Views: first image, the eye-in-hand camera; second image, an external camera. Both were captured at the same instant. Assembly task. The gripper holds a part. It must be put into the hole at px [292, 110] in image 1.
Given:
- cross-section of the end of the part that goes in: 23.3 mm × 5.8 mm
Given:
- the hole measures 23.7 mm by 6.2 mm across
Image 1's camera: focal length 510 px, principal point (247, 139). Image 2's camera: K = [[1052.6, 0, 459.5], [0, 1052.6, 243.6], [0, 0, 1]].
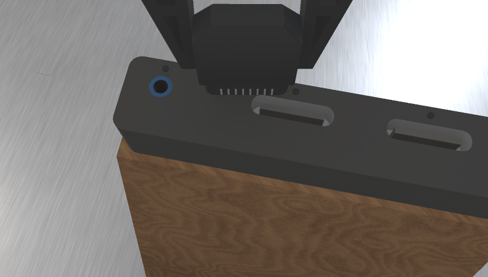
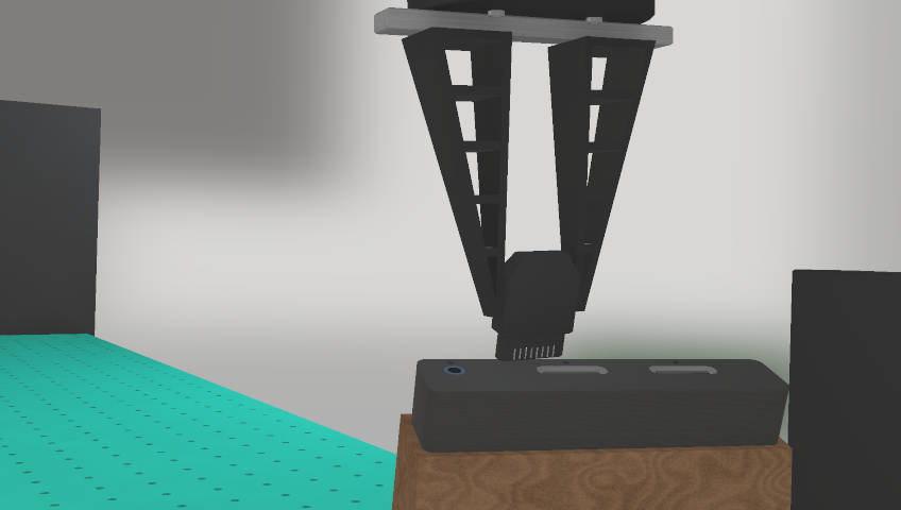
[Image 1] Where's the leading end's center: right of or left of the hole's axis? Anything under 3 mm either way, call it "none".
Left
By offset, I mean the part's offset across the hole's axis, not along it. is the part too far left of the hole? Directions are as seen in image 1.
yes
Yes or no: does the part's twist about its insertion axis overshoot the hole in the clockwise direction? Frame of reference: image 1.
No
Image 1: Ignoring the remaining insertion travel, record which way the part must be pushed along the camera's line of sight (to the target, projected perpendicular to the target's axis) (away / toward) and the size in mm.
Toward, 4.5 mm
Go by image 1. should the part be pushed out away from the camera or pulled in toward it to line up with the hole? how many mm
pulled in toward the camera, 4.5 mm
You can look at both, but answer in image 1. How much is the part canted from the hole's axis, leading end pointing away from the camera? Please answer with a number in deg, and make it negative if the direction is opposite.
-1
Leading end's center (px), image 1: (246, 86)
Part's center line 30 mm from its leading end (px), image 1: (247, 25)
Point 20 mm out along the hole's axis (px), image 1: (299, 77)
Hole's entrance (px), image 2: (572, 370)
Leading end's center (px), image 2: (528, 355)
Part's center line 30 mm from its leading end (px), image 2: (540, 265)
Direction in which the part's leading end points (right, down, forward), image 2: [-0.10, 0.96, 0.27]
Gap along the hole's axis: 3.5 mm
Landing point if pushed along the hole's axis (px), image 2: (527, 365)
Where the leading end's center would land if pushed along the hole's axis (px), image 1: (246, 91)
